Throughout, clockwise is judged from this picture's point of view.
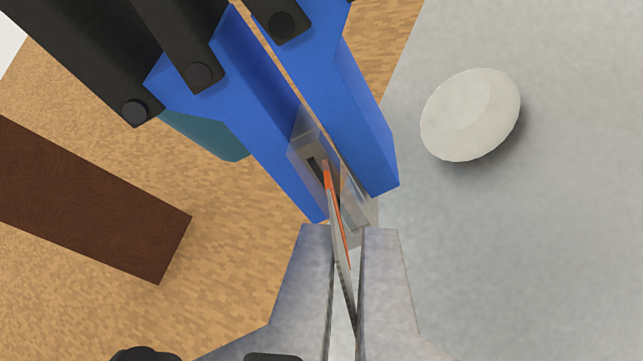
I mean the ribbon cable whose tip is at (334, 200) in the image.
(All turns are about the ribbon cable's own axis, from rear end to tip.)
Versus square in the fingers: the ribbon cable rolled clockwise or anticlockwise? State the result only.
Anticlockwise
